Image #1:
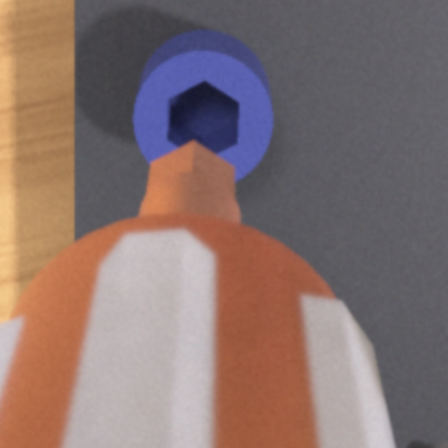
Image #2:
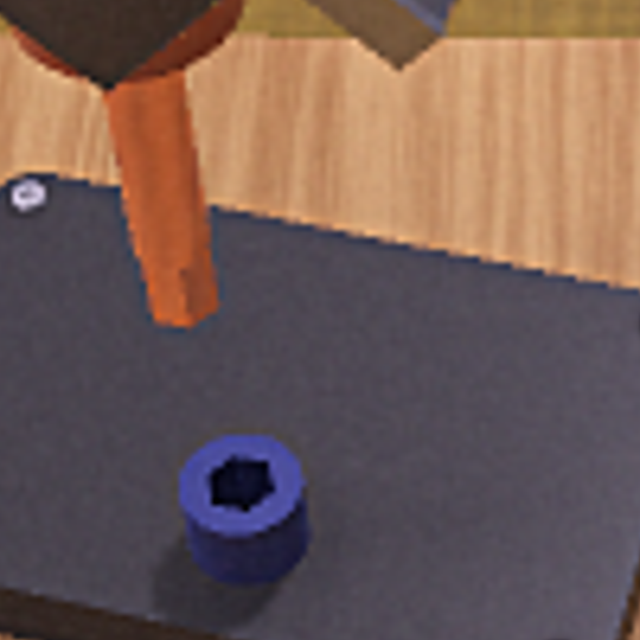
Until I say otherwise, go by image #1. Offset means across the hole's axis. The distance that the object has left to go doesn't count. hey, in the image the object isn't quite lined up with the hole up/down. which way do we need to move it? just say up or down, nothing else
down
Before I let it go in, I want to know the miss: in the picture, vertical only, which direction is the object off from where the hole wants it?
Up
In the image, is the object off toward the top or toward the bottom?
Top
